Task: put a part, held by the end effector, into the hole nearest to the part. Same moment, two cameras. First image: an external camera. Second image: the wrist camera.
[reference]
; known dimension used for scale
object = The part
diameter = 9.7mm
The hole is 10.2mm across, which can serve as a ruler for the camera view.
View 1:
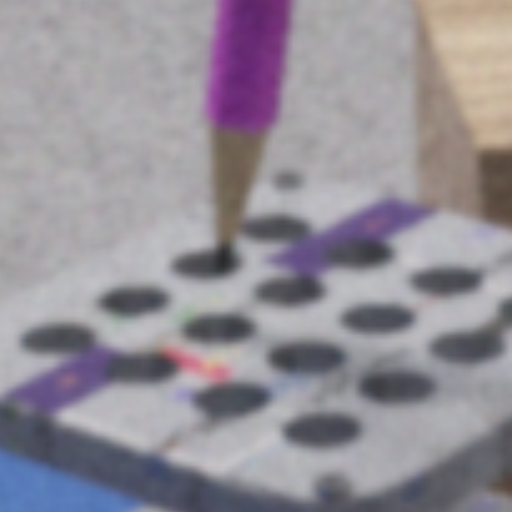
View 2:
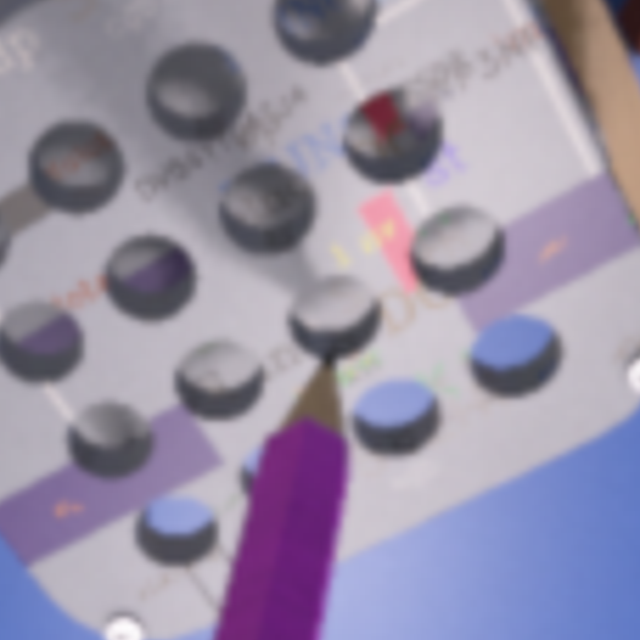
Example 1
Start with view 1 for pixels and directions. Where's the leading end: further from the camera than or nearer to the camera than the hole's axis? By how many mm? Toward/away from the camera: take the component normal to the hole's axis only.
further, 0.9 mm

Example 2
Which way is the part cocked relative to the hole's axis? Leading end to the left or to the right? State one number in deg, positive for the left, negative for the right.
8

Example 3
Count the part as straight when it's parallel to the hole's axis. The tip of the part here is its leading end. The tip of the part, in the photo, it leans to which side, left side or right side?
left

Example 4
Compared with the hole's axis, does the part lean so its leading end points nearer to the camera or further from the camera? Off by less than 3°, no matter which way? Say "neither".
neither
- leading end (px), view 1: (221, 278)
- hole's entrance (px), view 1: (218, 328)
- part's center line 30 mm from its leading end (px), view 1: (248, 58)
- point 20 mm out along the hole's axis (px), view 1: (213, 185)
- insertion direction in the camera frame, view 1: [0.03, 0.95, 0.30]
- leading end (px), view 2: (330, 354)
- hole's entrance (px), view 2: (334, 318)
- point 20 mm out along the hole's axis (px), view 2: (345, 412)
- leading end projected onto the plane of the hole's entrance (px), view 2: (326, 325)
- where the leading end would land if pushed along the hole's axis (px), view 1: (222, 325)
